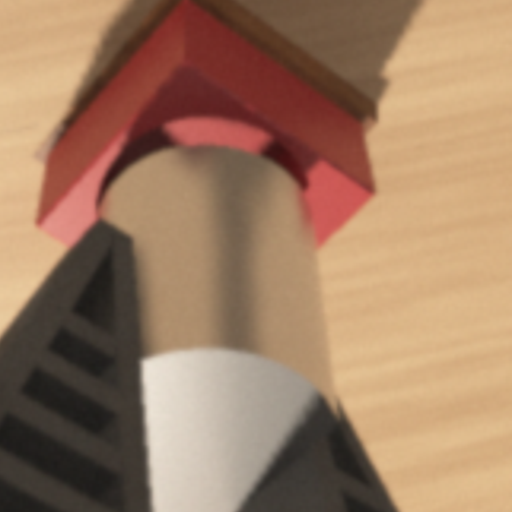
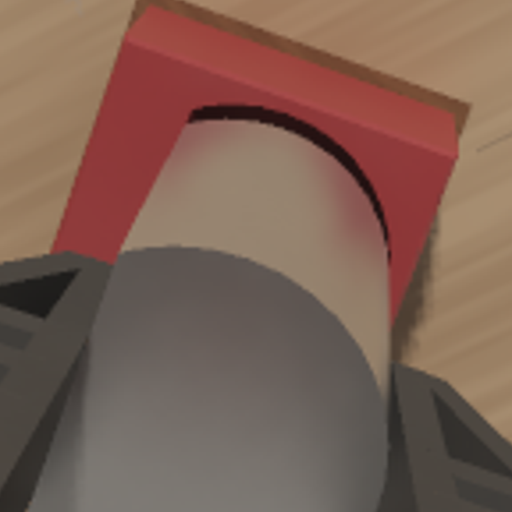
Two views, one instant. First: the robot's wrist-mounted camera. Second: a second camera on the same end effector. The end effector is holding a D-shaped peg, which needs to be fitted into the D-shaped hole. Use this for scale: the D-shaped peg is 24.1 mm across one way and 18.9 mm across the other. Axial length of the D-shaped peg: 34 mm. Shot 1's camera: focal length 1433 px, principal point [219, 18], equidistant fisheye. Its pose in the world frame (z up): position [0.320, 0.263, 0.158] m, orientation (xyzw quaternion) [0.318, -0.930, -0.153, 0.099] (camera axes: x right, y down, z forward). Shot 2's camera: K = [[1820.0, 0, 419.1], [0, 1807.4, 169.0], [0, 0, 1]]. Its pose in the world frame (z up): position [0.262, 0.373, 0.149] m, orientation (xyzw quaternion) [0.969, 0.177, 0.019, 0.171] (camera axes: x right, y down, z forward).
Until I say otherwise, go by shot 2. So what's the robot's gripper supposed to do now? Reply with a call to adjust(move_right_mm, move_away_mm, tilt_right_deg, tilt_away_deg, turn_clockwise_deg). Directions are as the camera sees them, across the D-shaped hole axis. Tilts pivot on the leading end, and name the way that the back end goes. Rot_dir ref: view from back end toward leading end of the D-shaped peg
adjust(0.0, 0.0, 0, 0, 0)
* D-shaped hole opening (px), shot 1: [204, 212]
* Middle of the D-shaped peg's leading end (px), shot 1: [204, 238]
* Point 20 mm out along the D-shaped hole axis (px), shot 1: [206, 321]
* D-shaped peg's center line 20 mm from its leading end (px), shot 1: [206, 354]
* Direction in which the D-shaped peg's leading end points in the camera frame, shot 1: [-0.02, -0.43, 0.90]
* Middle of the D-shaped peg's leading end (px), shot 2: [229, 273]
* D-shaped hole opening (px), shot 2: [235, 255]
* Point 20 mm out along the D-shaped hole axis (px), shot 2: [210, 337]
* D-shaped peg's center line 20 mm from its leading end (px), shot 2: [203, 363]
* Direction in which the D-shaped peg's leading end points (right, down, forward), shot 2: [-0.02, -0.24, 0.97]
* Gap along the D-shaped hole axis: 5.3 mm
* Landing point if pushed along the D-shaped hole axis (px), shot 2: [235, 254]
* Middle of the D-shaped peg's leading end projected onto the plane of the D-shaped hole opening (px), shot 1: [204, 212]
